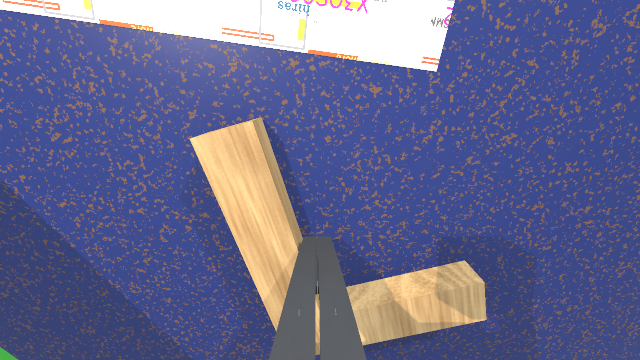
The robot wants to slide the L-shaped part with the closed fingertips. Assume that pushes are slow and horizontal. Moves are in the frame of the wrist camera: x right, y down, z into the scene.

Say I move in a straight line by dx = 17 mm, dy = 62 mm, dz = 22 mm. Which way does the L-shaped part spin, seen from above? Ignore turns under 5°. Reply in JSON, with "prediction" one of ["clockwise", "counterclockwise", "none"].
{"prediction": "none"}

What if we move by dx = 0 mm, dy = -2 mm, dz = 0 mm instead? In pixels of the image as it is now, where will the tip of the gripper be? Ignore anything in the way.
(316, 235)

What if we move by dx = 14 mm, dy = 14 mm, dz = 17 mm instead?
(341, 255)
